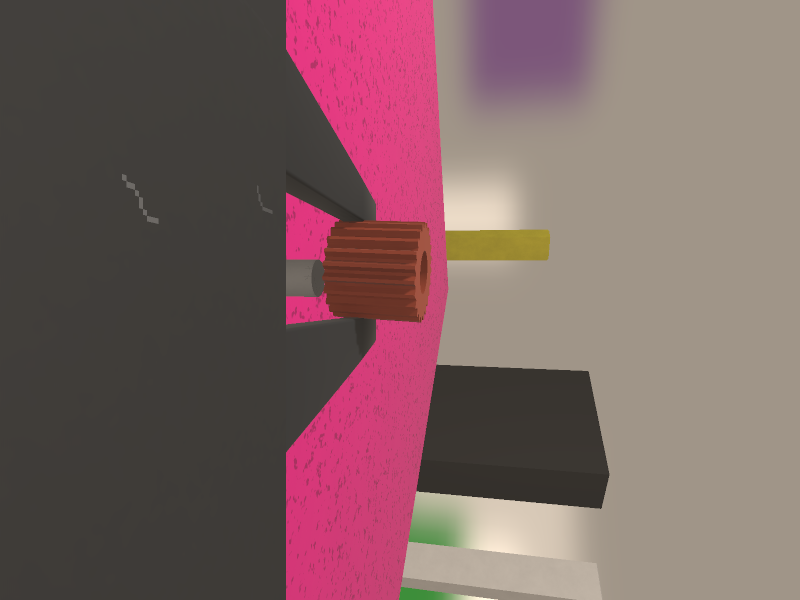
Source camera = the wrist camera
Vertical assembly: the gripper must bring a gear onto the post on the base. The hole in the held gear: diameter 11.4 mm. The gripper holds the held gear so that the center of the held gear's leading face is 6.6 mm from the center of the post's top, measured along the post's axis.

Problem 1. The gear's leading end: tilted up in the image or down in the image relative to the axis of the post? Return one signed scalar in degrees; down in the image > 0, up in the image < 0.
-2
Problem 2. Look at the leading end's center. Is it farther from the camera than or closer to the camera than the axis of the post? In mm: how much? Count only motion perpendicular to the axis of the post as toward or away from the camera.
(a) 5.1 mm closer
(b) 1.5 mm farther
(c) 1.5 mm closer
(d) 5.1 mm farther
c
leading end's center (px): [339, 268]
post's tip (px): [318, 278]
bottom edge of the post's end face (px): [318, 296]
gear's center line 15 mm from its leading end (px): [394, 271]
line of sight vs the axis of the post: 69 degrees
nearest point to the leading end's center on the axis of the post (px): [341, 278]
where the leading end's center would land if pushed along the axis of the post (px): [316, 268]
